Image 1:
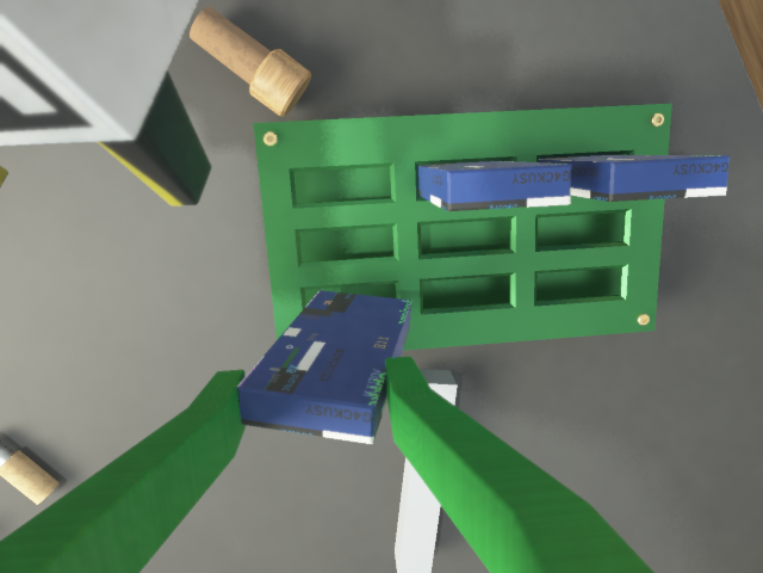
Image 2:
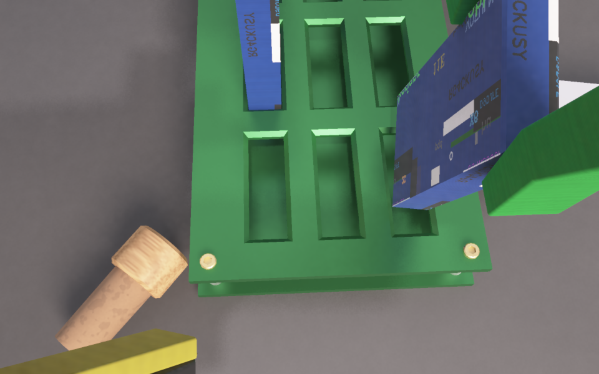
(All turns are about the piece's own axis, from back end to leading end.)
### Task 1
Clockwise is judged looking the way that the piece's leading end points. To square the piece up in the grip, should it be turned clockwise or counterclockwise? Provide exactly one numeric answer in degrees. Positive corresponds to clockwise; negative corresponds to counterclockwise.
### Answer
-5.4
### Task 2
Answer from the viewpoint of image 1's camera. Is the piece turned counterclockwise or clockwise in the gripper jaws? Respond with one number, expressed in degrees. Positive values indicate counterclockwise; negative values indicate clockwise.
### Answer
-5.4
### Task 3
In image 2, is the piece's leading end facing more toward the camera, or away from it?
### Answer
away
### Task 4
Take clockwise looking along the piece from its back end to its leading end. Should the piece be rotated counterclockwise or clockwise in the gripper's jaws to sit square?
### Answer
counterclockwise
